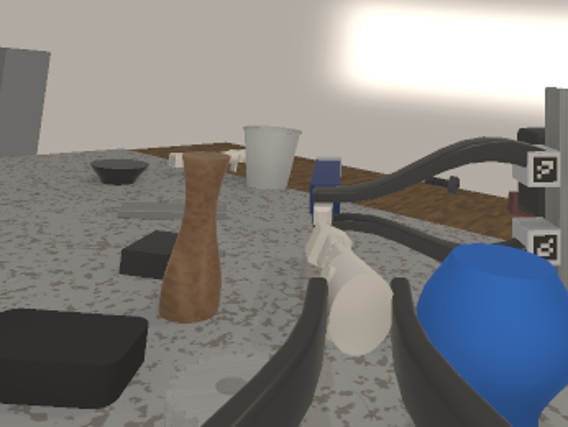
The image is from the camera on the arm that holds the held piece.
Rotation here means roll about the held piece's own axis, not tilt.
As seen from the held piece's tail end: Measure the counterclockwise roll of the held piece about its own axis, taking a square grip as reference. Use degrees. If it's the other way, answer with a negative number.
-23.9
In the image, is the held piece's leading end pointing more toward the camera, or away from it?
Away
